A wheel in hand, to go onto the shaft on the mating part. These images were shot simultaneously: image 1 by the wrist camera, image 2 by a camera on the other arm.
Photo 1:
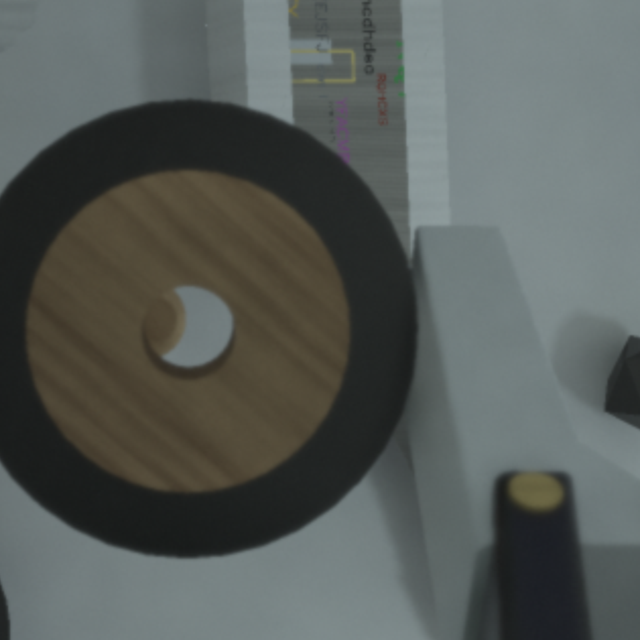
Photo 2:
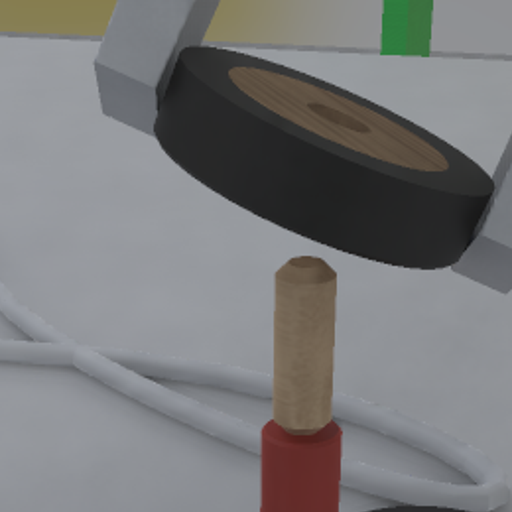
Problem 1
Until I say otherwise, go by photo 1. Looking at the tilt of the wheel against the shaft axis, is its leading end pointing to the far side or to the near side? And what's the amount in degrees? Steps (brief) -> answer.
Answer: Leading end at (188, 322)
10 mm back along its center line: (188, 332)
If it were straight, that would be at (222, 325)
The difference has a component of 30.7 px to the near side
At about 8.51 px/mm, that's 30.7 / 8.51 = 3.6 mm
Its rear end leans asin(3.6 / 10) = 21° that way, so its leading end points to the far side
Final answer: Far side, 21°
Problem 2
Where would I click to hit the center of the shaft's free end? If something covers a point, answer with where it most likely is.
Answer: (155, 319)
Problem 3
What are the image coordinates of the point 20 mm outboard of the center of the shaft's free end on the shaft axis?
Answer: (219, 324)
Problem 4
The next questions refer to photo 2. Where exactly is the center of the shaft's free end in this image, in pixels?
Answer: (306, 261)
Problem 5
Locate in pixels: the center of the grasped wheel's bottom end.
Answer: (307, 192)
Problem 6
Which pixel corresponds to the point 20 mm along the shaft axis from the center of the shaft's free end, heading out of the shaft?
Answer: (309, 127)
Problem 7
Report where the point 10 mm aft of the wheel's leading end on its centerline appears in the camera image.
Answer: (334, 128)
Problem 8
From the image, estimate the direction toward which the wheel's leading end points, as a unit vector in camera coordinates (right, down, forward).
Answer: [-0.35, 0.79, 0.50]
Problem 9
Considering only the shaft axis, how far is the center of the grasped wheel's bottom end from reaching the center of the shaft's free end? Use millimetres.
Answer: 10.5 mm
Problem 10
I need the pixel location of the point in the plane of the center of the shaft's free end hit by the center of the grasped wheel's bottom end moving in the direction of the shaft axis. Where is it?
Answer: (305, 261)
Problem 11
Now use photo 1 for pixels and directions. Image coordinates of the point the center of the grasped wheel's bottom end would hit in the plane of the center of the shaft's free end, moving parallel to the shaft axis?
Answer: (156, 320)
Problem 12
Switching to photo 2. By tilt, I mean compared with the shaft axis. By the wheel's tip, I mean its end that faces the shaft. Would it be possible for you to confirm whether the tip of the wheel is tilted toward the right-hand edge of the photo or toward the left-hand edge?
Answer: It is tilted toward the left-hand edge.
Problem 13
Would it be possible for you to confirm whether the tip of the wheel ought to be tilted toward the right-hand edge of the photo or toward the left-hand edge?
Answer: It ought to be tilted toward the right-hand edge.
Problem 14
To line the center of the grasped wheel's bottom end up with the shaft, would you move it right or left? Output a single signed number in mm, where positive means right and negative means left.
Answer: 0.1
